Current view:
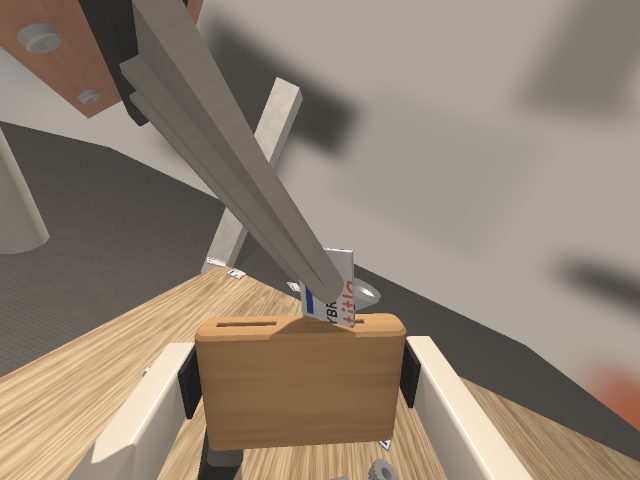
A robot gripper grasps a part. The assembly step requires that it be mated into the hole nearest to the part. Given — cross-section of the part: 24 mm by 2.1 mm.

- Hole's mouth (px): [335, 321]
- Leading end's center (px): [327, 320]
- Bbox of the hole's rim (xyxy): [307, 319, 364, 324]
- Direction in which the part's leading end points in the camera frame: [0.06, 0.96, 0.26]
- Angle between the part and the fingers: 31.9 deg
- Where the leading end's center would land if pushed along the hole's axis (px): [327, 323]
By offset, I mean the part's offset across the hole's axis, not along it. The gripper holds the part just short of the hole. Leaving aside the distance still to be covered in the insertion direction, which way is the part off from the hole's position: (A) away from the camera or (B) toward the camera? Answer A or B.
B
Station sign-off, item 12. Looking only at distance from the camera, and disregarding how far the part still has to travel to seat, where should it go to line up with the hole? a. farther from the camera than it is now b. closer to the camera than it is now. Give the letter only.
a
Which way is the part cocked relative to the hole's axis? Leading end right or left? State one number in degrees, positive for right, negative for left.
+4.5
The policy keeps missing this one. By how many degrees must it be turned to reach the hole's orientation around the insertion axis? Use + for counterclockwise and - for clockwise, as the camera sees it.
32.2°
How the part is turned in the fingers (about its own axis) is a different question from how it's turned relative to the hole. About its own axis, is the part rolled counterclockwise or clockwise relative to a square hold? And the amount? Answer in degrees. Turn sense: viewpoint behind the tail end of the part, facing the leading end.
Counterclockwise, 28.0 deg
